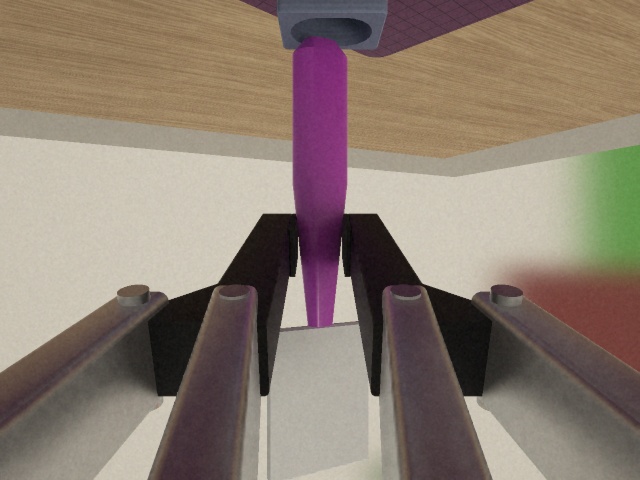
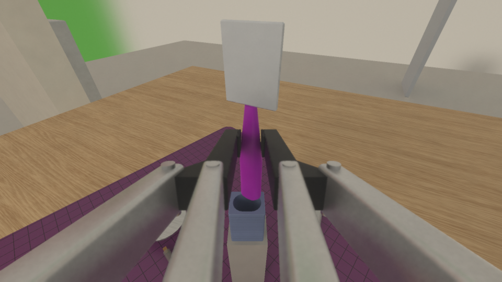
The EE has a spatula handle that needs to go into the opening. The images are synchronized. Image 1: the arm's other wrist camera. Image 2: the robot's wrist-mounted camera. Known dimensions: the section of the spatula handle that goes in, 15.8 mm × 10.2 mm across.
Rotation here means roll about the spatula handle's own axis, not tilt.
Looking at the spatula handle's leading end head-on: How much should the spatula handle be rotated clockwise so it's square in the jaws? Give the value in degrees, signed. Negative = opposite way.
27
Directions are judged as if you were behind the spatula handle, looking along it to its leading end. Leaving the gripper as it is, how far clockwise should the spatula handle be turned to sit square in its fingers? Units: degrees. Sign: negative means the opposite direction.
-27
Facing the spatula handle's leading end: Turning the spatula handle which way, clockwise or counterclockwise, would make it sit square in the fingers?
clockwise
